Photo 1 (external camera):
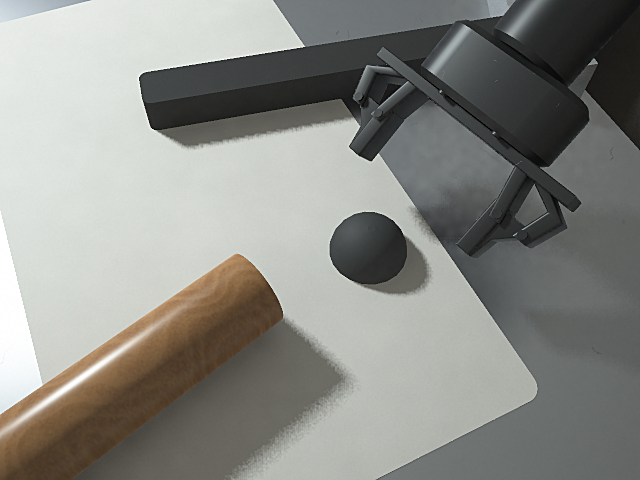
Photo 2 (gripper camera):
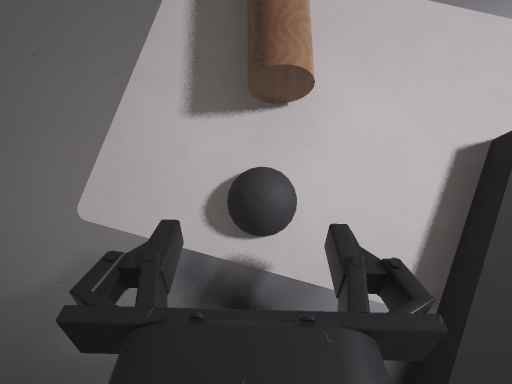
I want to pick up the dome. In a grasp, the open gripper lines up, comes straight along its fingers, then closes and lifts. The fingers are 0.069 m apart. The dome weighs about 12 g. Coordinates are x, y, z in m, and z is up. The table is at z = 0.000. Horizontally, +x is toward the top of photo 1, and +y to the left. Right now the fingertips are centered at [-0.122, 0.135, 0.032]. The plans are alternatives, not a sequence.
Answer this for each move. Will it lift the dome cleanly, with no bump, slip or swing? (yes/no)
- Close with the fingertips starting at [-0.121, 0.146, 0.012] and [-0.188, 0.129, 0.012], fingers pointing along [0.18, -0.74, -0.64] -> no
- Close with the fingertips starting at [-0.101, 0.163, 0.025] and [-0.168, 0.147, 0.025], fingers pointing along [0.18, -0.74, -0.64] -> no
